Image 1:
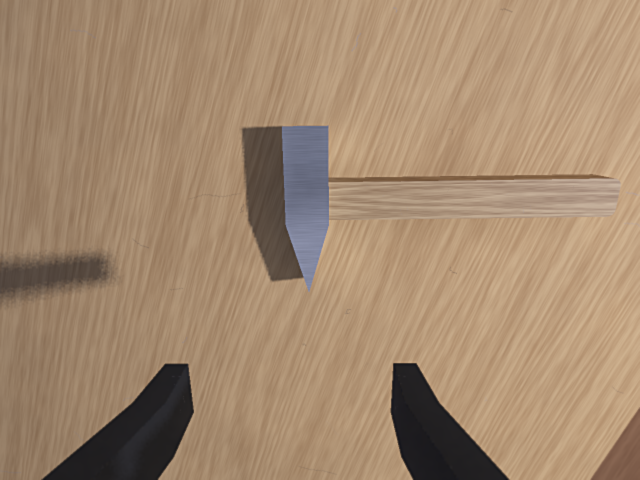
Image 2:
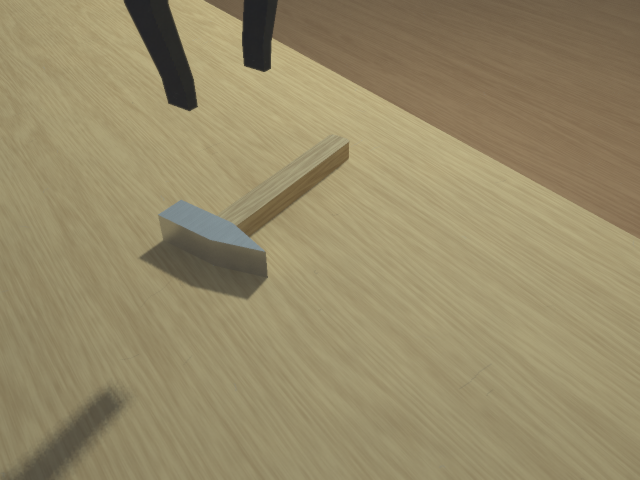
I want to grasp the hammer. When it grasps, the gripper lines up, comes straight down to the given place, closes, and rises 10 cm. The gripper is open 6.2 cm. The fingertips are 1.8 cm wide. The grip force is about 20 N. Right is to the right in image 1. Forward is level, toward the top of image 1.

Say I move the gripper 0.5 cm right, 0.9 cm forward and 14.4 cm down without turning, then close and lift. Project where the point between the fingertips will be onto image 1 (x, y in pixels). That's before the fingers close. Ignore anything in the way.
[316, 234]

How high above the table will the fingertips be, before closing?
0.8 cm

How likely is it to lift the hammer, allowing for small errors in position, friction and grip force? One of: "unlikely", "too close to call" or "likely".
likely
